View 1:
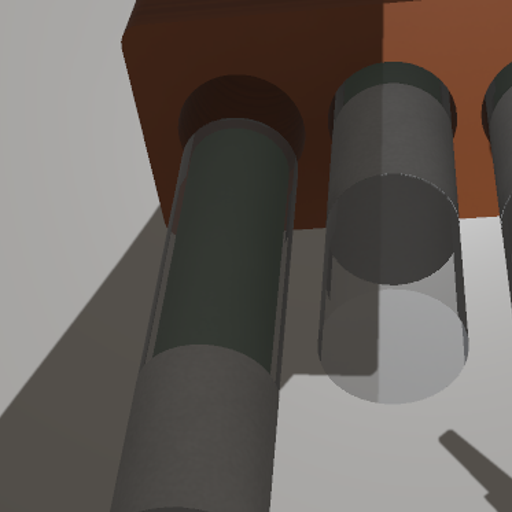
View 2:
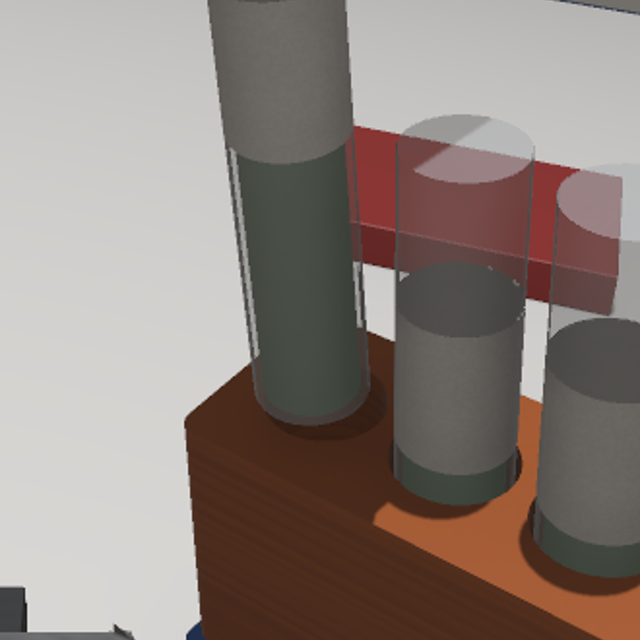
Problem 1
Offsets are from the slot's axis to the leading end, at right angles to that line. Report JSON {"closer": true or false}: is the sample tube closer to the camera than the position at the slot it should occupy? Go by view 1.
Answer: {"closer": false}
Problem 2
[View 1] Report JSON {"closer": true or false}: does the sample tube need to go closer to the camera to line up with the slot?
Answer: {"closer": true}
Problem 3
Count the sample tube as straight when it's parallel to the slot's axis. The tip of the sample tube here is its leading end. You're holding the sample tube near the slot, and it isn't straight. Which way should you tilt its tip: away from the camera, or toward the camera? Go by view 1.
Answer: away
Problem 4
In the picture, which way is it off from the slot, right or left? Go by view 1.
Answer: right
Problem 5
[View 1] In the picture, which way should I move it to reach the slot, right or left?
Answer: left
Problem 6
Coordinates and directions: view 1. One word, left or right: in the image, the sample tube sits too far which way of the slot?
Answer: right
